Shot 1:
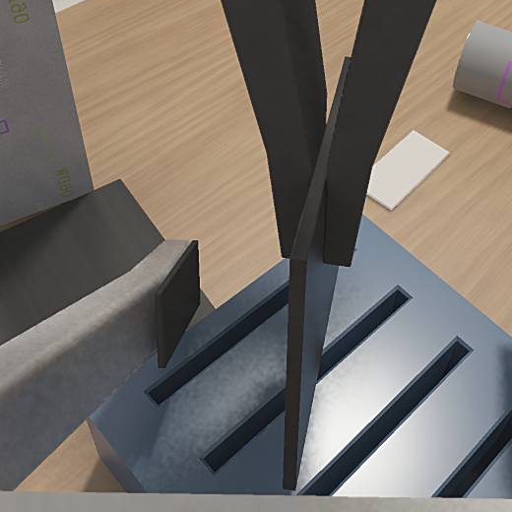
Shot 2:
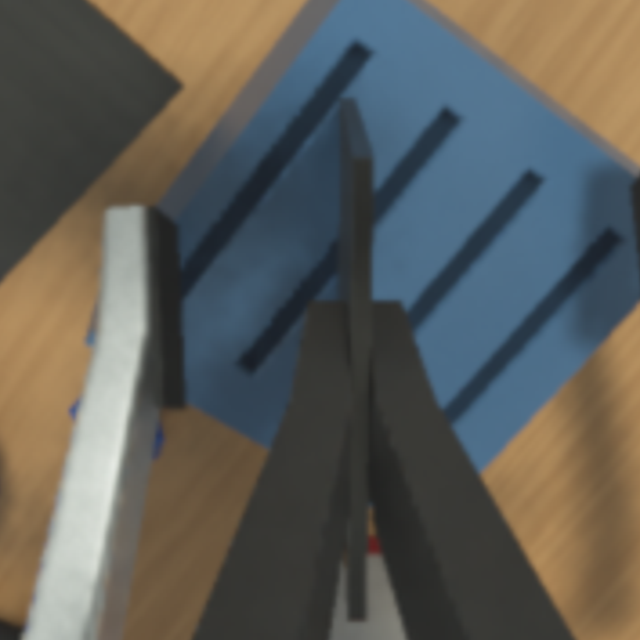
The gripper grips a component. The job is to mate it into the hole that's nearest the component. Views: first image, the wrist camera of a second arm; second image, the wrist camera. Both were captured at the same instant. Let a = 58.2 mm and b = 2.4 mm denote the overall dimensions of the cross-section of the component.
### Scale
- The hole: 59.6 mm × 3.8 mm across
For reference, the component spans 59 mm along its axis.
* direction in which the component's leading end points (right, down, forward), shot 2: [-0.03, -0.26, 0.97]
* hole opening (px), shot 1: [315, 369]
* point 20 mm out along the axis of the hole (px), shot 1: [322, 323]
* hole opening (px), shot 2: [345, 248]
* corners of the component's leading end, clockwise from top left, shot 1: [329, 265], [339, 266], [295, 491], [282, 489]
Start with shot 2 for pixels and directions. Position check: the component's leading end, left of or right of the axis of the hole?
left
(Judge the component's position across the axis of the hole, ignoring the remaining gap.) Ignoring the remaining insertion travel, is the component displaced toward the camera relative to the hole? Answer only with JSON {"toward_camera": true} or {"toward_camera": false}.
{"toward_camera": false}
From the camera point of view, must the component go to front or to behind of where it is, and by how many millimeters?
To front, 1.1 mm
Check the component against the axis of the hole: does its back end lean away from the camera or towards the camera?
towards
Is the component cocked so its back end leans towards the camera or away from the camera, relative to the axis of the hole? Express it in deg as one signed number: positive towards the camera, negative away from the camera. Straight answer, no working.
10
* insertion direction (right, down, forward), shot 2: [-0.08, -0.42, 0.91]
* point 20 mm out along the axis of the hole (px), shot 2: [355, 300]
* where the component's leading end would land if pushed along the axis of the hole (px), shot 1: [313, 374]
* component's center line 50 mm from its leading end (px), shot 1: [326, 179]
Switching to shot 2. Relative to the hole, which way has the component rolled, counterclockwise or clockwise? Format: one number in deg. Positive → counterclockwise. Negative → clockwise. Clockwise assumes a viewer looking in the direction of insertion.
36
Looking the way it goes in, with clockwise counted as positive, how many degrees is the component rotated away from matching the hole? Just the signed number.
-36
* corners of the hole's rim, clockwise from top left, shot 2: [445, 108], [462, 120], [254, 375], [237, 364]
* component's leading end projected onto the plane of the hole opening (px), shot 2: [342, 254]
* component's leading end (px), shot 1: [315, 361]
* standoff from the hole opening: 0.0061 m
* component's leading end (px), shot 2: [345, 269]
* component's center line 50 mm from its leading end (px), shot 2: [357, 375]
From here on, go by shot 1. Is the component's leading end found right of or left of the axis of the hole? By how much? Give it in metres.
left, 0.0005 m
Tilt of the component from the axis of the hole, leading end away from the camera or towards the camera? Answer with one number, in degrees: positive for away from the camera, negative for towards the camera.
-10
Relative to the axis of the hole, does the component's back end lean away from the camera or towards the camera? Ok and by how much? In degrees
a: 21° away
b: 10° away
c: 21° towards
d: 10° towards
b
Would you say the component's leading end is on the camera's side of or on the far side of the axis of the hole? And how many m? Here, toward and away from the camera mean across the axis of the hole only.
camera's side, 0.0012 m
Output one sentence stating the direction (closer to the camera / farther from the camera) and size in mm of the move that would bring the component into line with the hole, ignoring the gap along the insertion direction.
Move it 1.2 mm farther from the camera.
